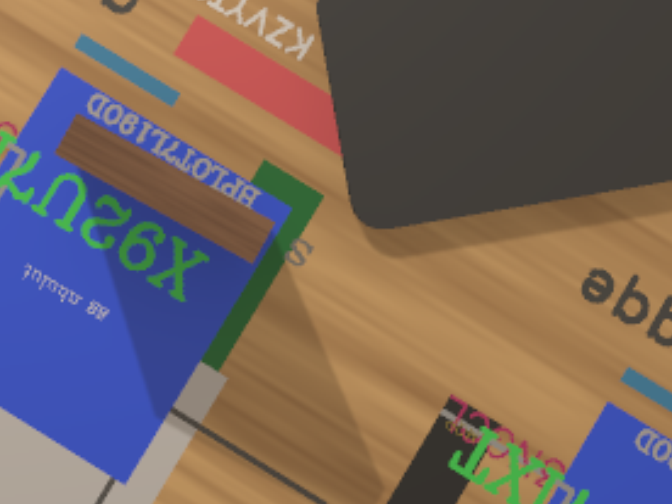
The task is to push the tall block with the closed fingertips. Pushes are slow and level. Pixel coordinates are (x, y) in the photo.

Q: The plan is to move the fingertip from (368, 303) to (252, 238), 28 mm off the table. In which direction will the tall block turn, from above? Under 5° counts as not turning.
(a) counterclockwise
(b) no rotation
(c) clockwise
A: b
